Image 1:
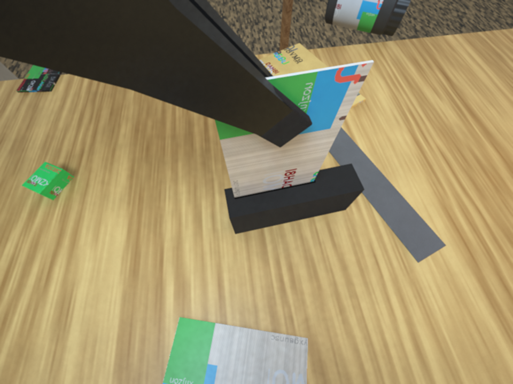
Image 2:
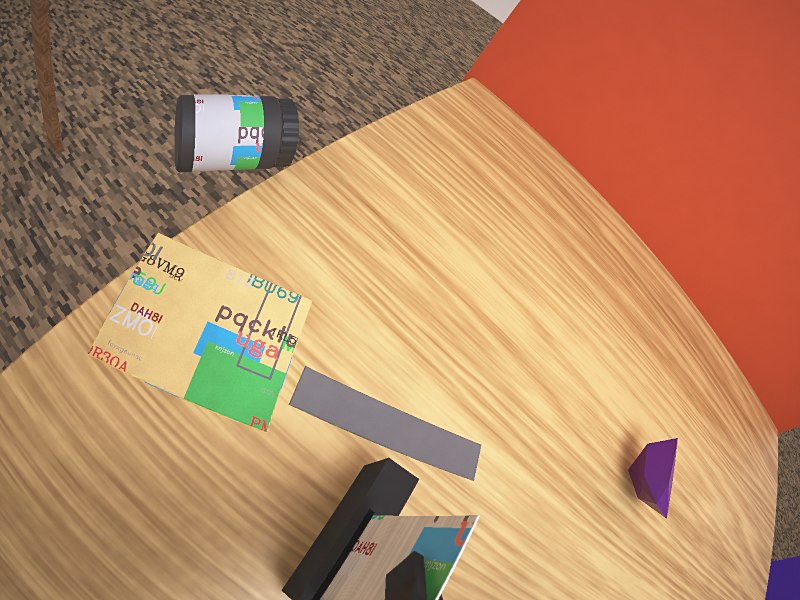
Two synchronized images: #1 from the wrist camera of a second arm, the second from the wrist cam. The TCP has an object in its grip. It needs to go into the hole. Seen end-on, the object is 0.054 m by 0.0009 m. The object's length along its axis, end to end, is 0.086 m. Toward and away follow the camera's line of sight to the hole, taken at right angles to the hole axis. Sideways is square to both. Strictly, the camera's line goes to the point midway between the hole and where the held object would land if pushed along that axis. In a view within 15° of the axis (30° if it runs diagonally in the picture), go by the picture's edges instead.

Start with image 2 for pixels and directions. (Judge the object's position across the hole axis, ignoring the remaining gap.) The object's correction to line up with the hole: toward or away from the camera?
Toward
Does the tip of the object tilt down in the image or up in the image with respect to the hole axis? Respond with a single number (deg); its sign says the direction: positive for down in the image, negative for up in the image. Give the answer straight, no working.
-1
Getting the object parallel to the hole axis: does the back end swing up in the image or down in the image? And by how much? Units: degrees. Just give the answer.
Up, 1°
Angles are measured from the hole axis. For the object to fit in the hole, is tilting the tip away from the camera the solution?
Yes
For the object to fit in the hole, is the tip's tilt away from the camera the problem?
No
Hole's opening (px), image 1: (275, 188)
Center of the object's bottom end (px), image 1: (274, 188)
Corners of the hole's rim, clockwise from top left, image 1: (233, 194), (314, 178), (316, 182), (234, 199)
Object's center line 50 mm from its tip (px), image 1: (281, 143)
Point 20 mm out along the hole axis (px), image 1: (277, 173)
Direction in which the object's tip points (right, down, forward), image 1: [0.01, 0.40, 0.91]
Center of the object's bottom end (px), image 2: (346, 559)
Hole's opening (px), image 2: (344, 555)
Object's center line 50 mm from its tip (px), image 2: (393, 572)
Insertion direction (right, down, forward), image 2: [-0.43, 0.45, 0.78]
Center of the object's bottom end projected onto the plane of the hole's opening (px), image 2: (345, 558)
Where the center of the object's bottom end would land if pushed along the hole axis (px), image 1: (274, 190)
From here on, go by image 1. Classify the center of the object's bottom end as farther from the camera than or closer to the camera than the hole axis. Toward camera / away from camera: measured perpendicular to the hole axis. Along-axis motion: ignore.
Closer
